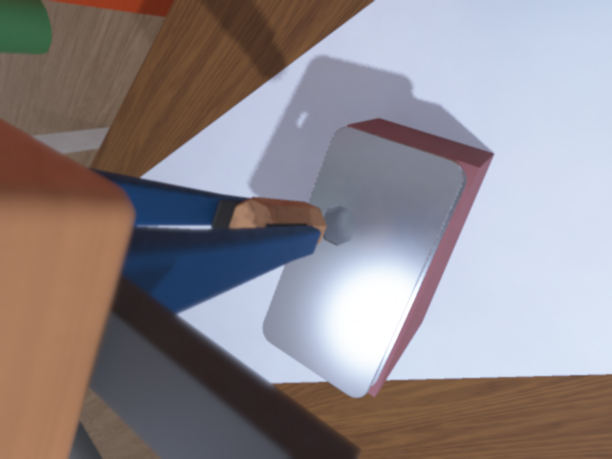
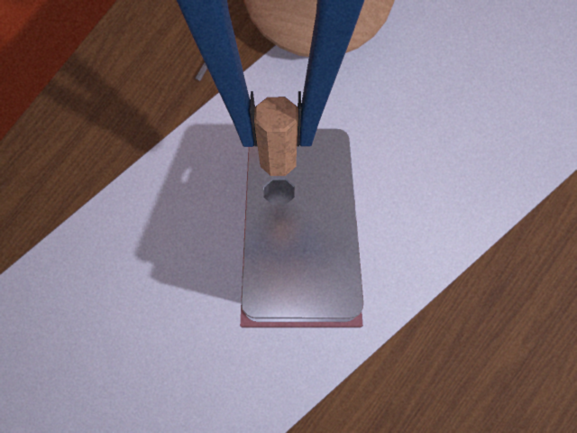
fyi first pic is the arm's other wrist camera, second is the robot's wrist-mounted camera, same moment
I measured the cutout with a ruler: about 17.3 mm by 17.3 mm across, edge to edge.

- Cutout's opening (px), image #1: (337, 225)
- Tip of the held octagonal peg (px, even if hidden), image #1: (305, 225)
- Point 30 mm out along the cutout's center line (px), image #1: (307, 225)
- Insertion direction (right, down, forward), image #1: [0.46, -0.02, 0.89]
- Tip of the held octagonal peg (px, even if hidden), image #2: (278, 161)
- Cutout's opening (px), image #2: (279, 191)
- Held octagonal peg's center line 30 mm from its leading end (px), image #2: (276, 121)
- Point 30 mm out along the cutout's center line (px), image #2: (278, 162)
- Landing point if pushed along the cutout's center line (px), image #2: (279, 191)
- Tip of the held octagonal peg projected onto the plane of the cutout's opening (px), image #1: (337, 225)
